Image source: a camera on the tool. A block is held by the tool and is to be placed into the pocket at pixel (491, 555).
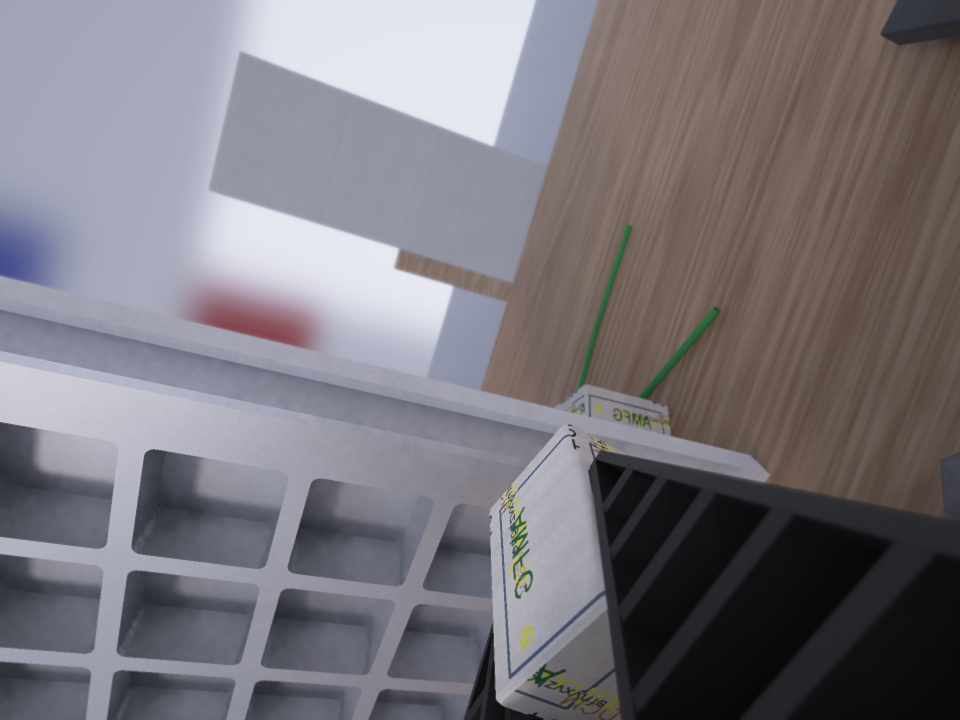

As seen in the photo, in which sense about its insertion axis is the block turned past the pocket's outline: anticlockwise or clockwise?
clockwise

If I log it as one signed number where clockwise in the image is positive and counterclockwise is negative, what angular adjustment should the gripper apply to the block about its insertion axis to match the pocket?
-12°

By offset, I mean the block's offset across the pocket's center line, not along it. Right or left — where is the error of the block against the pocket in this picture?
Right

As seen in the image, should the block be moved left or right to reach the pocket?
Left

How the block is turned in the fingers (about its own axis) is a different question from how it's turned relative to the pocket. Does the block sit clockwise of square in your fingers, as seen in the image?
Yes

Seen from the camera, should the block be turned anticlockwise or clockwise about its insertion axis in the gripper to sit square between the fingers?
Anticlockwise

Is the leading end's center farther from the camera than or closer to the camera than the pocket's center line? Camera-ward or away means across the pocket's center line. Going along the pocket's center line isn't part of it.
closer
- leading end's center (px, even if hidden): (579, 495)
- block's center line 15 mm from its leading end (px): (596, 568)
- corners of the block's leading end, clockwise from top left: (565, 423), (669, 479), (590, 555), (491, 510)
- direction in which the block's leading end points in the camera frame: [-0.01, -0.47, 0.88]

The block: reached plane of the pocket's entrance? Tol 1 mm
no
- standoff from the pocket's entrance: 13.2 mm
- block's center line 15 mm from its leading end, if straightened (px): (612, 562)
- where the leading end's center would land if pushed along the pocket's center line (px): (556, 450)
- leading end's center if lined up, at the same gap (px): (503, 609)
